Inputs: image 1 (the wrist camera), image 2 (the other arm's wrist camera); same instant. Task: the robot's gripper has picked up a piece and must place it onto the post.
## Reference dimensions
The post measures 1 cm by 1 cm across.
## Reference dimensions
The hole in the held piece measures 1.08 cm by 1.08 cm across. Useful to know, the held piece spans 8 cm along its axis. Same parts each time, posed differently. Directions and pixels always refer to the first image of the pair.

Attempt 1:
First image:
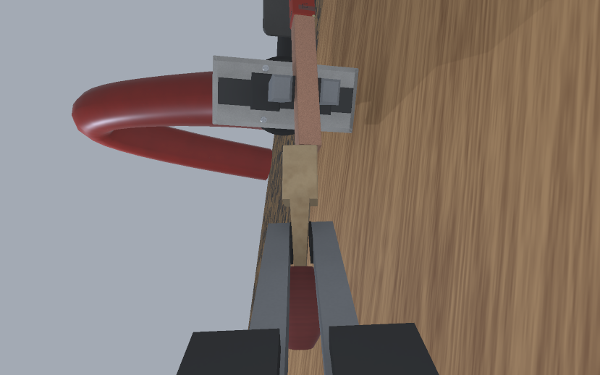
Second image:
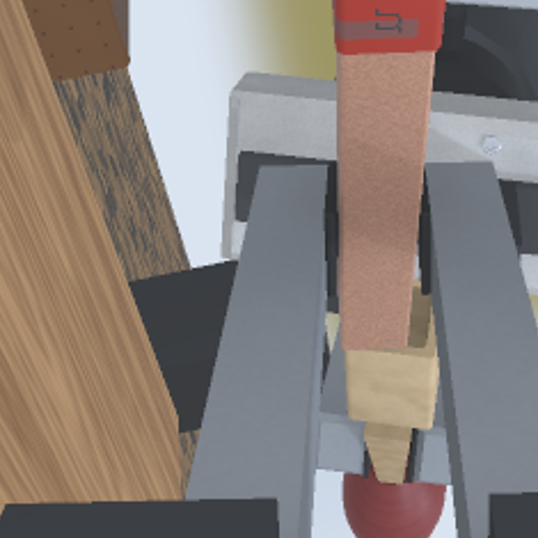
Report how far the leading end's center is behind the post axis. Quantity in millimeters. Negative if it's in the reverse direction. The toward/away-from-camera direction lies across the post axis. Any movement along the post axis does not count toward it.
-2.2
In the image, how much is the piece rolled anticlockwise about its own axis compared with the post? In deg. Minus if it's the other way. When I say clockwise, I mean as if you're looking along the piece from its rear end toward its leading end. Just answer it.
13
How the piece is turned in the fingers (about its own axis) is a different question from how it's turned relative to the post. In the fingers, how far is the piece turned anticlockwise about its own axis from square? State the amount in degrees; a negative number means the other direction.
2

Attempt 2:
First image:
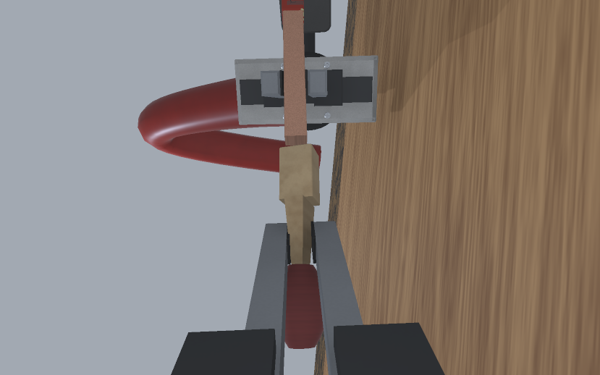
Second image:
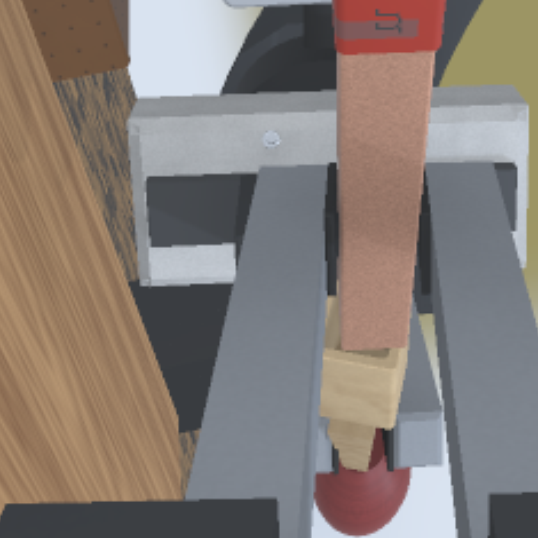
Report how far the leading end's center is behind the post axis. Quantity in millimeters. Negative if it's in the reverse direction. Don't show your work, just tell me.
-3.1
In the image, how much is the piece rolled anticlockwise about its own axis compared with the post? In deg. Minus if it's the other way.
15
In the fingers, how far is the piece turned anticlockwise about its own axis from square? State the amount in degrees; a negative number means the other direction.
15
